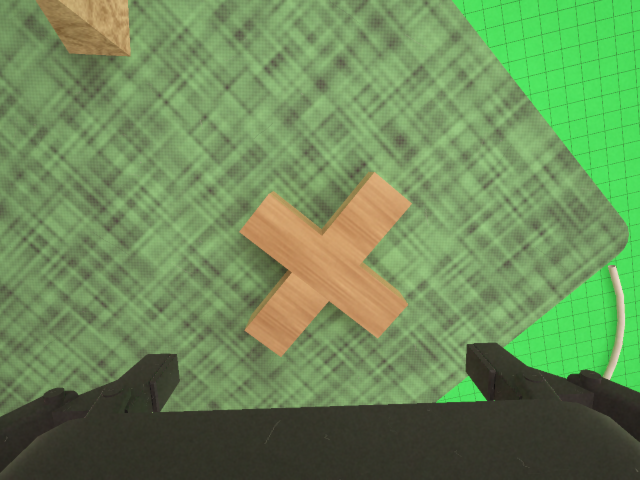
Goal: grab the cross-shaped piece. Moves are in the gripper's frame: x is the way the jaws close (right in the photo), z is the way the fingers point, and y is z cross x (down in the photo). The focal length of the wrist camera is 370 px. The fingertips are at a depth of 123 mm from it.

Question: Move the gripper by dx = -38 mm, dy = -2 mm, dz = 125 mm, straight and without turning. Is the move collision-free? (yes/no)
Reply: no
